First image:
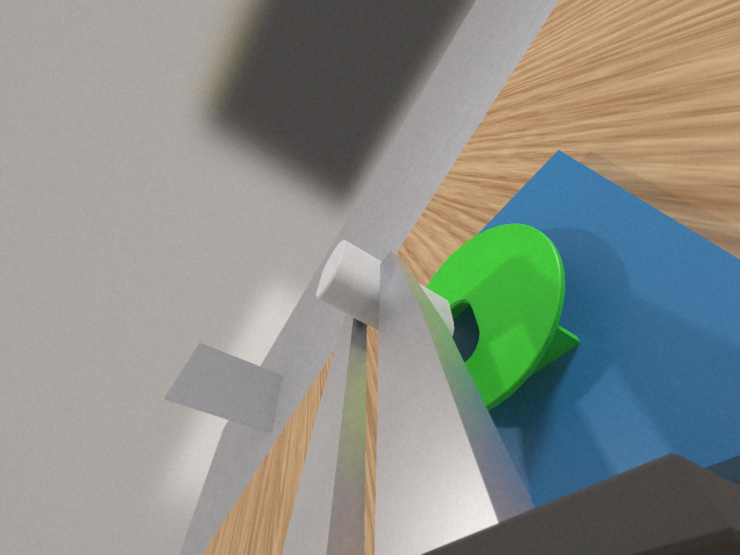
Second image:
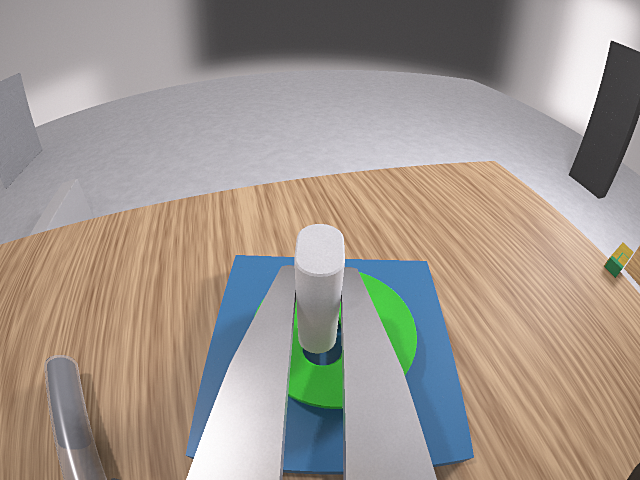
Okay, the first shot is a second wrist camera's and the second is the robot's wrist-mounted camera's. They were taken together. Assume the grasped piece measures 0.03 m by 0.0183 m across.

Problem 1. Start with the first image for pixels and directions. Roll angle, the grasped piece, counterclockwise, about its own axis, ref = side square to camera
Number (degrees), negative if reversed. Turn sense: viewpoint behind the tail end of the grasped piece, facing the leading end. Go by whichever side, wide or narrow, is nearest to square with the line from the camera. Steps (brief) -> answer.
Across its leading end, its midline runs from (426, 338) to (451, 314)
Square to the camera, that would run from (429, 344) to (447, 309)
So it's rolled about 33° clockwise
=> -33
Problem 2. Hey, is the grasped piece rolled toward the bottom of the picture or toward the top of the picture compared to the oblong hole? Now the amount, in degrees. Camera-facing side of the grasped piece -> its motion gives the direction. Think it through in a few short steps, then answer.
Across its leading end, its midline runs from (426, 338) to (451, 314)
Matched to the oblong hole, that would run from (426, 338) to (451, 314)
So it's rolled about 0°
=> 0 degrees
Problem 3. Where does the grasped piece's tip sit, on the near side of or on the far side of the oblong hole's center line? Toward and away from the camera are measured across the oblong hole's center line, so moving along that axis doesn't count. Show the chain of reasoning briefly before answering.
The first image: leading end at (438, 327), oblong hole at (456, 331)
The second image: leading end at (317, 328), oblong hole at (322, 337)
Let g be the gap along the axis, d the offset away from the first image's camera, and s the offset downward in the first image
s ≈ 2.1 mm
In the first image it looks 7.5 mm out along the axis: 0.82 g + 0.57 d = 7.5
In the second image it looks -2.8 mm across the axis (right is positive): -0.58 d - 0.82 s = -2.8
Solving: g = 7.9 mm, d = 1.9 mm
=> Far side
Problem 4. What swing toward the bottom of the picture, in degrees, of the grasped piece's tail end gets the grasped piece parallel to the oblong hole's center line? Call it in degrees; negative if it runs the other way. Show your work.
Leading end at (438, 327)
50 mm back along its center line: (337, 271)
If it were straight, that would be at (336, 273)
The difference has a component of 1.8 px toward the top of the picture
At about 2.62 px/mm, that's 1.8 / 2.62 = 0.7 mm
Its tail end leans asin(0.7 / 50) = 1° that way, so its leading end points toward the bottom of the picture
=> +1
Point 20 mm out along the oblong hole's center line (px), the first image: (420, 311)
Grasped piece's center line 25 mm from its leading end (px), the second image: (318, 295)
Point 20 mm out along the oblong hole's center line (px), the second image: (323, 315)
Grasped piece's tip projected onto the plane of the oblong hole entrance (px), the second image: (317, 336)
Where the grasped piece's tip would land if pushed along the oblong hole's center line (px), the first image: (452, 334)
